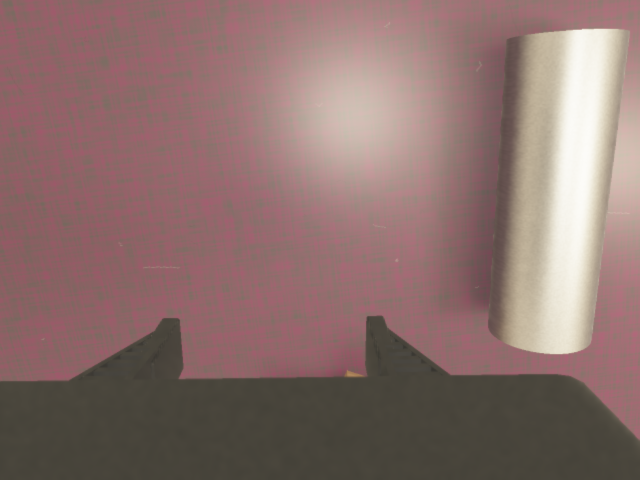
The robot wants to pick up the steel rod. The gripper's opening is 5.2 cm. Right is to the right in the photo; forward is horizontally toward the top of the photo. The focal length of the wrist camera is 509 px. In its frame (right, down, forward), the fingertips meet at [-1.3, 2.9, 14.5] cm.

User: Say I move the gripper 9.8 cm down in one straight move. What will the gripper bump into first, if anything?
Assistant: The table

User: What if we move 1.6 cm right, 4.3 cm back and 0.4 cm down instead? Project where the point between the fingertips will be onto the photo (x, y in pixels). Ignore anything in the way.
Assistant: [329, 459]

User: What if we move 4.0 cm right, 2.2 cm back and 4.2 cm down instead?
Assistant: [388, 343]
